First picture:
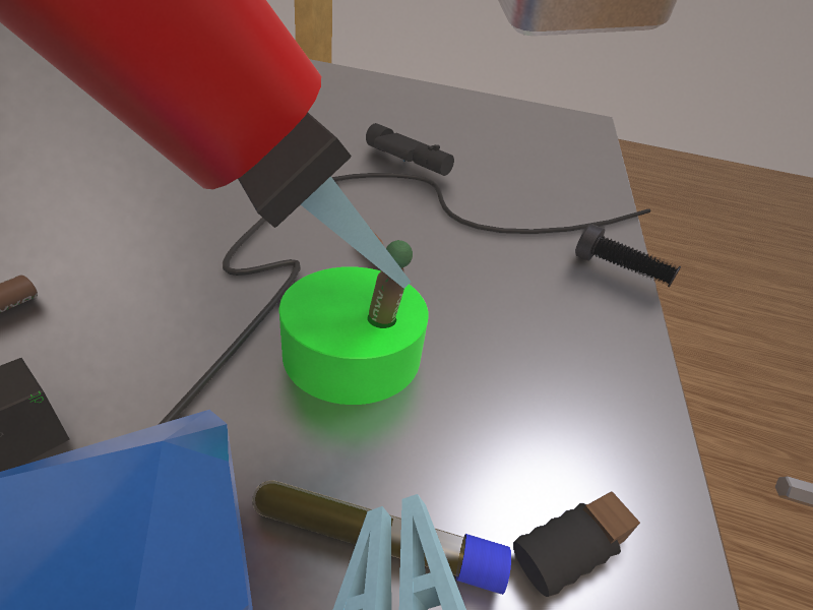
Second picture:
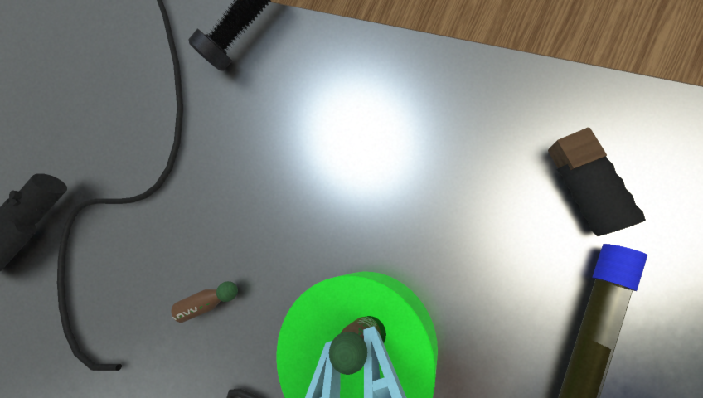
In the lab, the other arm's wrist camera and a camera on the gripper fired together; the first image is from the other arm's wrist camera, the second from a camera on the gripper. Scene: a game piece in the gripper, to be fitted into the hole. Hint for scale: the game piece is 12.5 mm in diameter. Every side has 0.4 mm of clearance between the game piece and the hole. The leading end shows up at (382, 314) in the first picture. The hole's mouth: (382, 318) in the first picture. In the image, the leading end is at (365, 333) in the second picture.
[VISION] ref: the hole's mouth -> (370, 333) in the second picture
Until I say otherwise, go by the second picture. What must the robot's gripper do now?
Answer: Swing the game piece's tail end 7.2 deg left and 5.7 deg toward the bottom of the picture, pivoting on its leading end. Shift the game piece 2 mm right. Then guide it straight in.
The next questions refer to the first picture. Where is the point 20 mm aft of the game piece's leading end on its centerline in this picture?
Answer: (391, 281)
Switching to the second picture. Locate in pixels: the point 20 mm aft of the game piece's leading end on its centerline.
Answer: (356, 342)
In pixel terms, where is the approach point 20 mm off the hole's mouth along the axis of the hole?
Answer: (355, 348)
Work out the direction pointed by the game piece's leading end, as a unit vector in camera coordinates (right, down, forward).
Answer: [0.16, 0.25, 0.95]
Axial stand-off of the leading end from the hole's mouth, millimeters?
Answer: 1 mm
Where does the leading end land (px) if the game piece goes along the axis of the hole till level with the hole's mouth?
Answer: (365, 332)
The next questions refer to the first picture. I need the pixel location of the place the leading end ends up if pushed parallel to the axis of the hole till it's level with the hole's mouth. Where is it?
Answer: (382, 316)
